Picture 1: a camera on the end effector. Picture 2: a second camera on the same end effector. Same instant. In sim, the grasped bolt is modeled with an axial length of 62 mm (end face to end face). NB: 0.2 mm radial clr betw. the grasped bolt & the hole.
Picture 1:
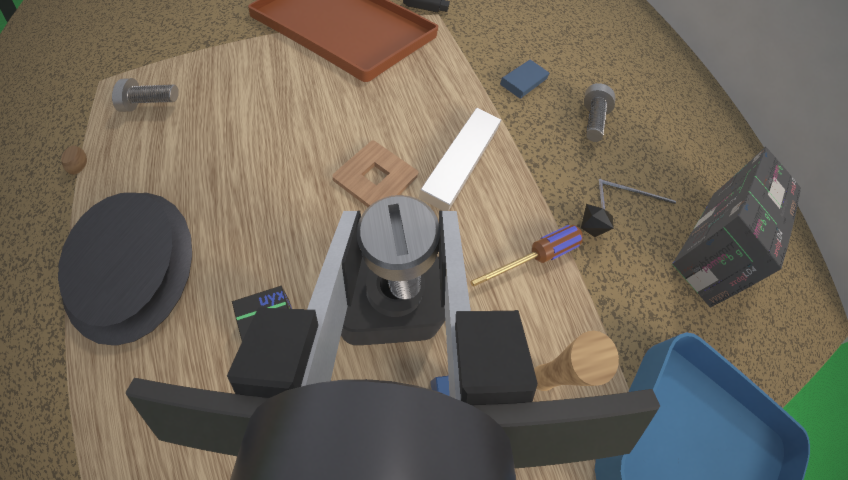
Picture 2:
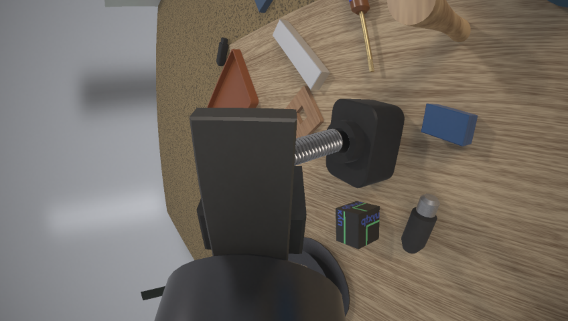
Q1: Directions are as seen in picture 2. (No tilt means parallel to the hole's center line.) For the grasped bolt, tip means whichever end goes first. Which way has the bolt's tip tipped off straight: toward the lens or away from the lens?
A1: Toward the lens, by 2°.
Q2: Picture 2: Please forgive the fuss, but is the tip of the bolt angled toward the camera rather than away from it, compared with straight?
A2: Yes
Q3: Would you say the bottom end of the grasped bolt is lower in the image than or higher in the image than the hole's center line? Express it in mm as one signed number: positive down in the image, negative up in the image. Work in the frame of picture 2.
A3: -1.8
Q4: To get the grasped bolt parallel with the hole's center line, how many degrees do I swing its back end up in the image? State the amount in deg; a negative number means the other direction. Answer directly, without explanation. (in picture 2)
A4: 8
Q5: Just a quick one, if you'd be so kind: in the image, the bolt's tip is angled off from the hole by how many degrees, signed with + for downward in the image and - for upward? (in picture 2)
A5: -8°
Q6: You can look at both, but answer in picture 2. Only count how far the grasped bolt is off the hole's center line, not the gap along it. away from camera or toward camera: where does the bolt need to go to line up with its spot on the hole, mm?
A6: away from camera, 5.6 mm
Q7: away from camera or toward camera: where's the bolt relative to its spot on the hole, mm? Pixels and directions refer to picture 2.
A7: toward camera, 5.6 mm
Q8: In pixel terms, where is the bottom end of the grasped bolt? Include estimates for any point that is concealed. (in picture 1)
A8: (405, 284)
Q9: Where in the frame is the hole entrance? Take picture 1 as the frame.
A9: (395, 283)
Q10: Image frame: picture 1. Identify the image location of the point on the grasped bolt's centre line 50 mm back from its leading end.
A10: (399, 242)
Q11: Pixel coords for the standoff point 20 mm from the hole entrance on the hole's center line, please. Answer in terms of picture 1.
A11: (398, 268)
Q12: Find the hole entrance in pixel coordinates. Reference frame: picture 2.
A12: (339, 142)
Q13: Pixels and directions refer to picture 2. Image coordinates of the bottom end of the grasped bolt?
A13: (334, 139)
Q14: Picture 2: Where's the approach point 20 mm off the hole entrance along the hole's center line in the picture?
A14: (317, 144)
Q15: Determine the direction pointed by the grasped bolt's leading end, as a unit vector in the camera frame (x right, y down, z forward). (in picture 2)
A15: [0.83, -0.26, 0.50]
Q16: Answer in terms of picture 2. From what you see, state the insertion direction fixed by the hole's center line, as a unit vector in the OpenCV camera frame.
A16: [0.83, -0.13, 0.55]
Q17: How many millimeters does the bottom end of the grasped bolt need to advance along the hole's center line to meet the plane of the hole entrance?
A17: 9.5 mm
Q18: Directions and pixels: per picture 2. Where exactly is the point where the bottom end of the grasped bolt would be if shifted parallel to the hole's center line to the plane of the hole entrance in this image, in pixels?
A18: (344, 138)
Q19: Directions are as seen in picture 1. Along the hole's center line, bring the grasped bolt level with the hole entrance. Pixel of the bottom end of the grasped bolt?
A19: (403, 291)
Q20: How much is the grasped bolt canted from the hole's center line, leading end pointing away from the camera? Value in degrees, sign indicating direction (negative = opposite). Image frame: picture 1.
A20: 3
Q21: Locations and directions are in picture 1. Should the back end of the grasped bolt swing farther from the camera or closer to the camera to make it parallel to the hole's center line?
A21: Farther
